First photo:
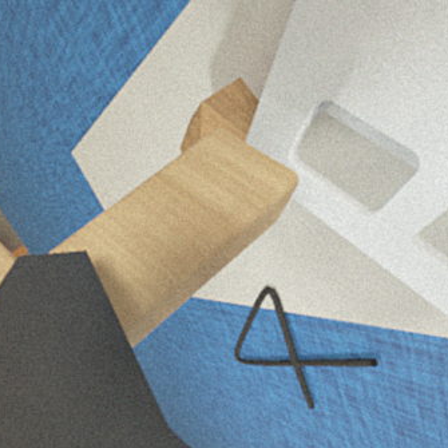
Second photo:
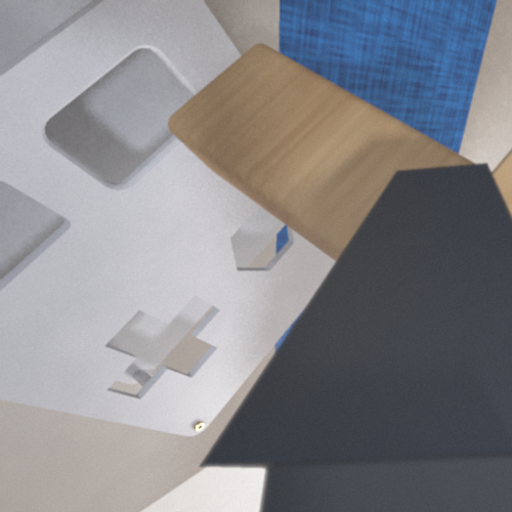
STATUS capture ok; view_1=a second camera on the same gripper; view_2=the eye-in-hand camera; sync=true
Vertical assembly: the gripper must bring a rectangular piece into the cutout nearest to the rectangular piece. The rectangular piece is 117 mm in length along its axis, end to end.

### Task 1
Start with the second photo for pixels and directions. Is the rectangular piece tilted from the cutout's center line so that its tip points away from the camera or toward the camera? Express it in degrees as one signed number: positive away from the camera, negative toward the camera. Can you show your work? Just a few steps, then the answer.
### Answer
Tip at (240, 111)
30 mm back along its center line: (315, 159)
If it were straight, that would be at (319, 148)
The difference has a component of 2.6 px away from the camera
At about 3.03 px/mm, that's 2.6 / 3.03 = 0.9 mm
Its tail end leans asin(0.9 / 30) = 2° that way, so its tip points toward the camera
Answer: -2

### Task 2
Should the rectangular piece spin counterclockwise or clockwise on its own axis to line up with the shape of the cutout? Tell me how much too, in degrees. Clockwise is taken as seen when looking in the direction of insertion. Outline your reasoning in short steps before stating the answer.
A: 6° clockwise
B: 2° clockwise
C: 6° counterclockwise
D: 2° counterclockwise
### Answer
Across its tip, its midline runs from (193, 153) to (284, 71)
Matched to the cutout, that would run from (191, 151) to (285, 73)
So it's rolled about 2° counterclockwise
Answer: B

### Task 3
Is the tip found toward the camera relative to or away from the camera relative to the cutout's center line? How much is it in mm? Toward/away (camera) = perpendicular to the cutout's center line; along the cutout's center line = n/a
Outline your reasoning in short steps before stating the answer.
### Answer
The second photo: tip at (240, 111), cutout at (134, 120)
The first photo: tip at (244, 177), cutout at (345, 160)
Let g be the gap along the axis, d the offset away from the second photo's camera, and s the offset downward in the second photo
s ≈ -15.6 mm
In the second photo it looks 17.7 mm out along the axis: 0.51 g + 0.86 d + 0.08 s = 17.7
In the first photo it looks 22.6 mm out along the axis: 0.66 g - 0.58 d - 0.47 s = 22.6
Solving: g = 27.9 mm, d = 5.5 mm
Answer: 5.5 mm away

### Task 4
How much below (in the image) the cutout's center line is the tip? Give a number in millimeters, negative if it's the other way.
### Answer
-15.6

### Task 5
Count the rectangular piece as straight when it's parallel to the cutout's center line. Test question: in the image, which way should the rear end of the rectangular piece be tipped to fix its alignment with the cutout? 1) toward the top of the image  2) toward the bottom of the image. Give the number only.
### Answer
1

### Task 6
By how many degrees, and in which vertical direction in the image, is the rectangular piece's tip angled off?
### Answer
6° up
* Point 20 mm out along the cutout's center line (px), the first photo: (301, 193)
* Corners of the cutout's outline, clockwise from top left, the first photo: (319, 96), (423, 160), (368, 218), (287, 160)
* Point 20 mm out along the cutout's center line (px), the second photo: (177, 144)
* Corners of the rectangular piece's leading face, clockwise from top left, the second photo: (161, 123), (263, 37), (302, 101), (219, 178)
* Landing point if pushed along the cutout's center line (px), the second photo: (177, 81)
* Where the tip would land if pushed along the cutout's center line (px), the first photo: (304, 134)
